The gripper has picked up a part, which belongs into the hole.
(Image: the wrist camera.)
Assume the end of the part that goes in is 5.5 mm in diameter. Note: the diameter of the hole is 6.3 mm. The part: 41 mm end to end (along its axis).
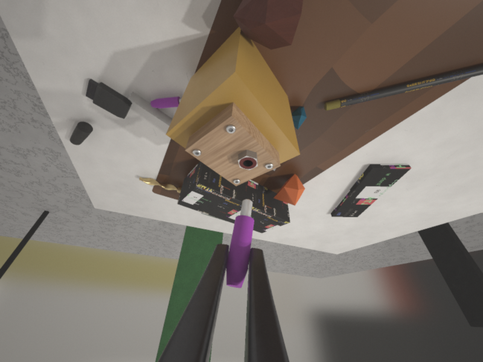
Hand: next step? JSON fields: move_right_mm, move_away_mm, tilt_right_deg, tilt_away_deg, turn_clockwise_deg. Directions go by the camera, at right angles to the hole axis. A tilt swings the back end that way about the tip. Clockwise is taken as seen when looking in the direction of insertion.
{"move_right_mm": -0.4, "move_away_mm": 0.0, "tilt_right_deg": 7, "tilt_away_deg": 1, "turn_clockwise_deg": 0}
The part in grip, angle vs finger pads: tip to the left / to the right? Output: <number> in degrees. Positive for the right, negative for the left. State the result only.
+3
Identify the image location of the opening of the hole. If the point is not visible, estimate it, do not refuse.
(247, 163)
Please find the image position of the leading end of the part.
(247, 200)
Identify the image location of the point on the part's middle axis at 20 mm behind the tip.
(241, 236)
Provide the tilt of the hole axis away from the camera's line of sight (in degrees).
48
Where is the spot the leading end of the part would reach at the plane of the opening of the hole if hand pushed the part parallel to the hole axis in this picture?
(248, 163)
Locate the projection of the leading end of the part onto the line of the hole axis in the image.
(247, 200)
